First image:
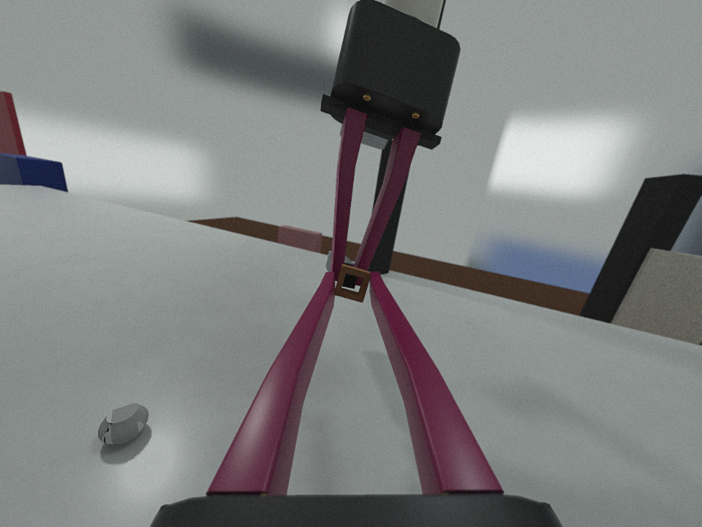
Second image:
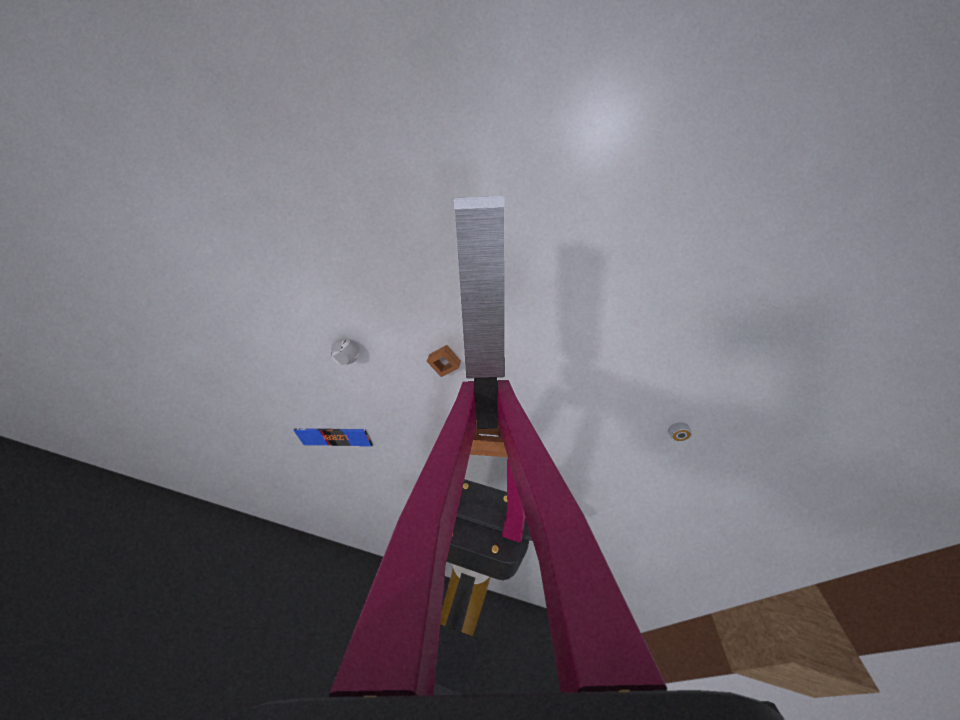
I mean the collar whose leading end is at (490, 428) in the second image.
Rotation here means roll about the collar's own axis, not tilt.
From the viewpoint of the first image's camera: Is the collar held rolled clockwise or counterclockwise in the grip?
clockwise
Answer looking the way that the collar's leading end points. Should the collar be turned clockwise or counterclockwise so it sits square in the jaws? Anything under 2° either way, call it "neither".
counterclockwise
